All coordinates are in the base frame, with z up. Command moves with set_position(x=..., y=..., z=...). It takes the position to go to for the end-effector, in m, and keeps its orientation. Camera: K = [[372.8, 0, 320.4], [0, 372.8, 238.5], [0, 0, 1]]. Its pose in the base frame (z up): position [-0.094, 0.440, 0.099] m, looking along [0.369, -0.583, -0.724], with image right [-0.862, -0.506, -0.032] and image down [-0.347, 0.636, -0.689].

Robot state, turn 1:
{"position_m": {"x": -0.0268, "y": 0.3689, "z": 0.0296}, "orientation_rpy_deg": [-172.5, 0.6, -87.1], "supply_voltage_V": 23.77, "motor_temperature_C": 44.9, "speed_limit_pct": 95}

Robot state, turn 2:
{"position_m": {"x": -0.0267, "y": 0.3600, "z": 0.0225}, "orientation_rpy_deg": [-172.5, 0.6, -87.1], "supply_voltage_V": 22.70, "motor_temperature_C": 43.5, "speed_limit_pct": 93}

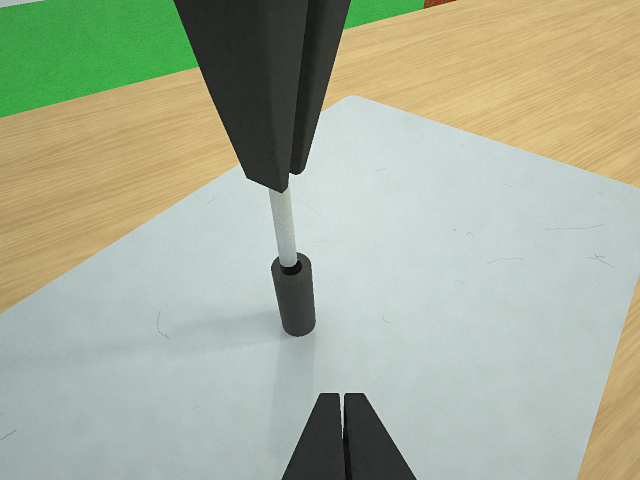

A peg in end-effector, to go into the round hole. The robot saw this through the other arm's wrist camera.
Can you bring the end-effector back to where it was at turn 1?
set_position(x=-0.0268, y=0.3689, z=0.0296)
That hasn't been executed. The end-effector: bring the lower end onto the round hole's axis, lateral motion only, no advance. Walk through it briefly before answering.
Now at {"x": -0.0267, "y": 0.3600, "z": 0.0225}
Move by {"x": -0.0010, "y": 0.0000, "z": 0.0000}
x: -0.0267 - 0.0010 = -0.0277
y: 0.3600 + 0.0000 = 0.3600
z: 0.0225 + 0.0000 = 0.0225
Final answer: set_position(x=-0.0277, y=0.3600, z=0.0225)
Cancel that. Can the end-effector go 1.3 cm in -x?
set_position(x=-0.0397, y=0.3600, z=0.0225)
